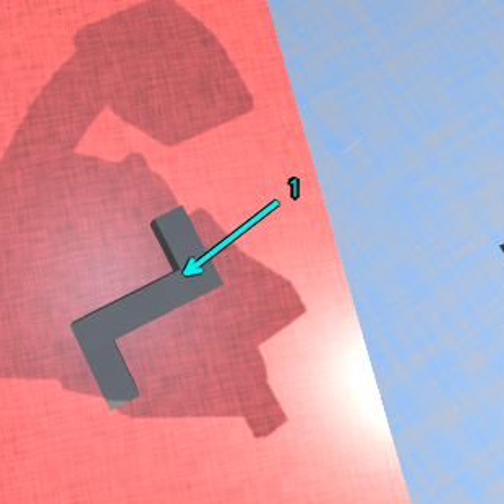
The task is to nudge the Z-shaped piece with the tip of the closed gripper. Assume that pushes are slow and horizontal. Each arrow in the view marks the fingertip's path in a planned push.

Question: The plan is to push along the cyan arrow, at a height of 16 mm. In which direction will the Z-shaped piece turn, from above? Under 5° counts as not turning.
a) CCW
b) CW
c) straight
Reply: c

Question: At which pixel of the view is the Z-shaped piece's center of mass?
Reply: (145, 303)

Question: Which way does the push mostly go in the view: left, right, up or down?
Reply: left

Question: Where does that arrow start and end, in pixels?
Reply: From (276, 202) to (186, 273)
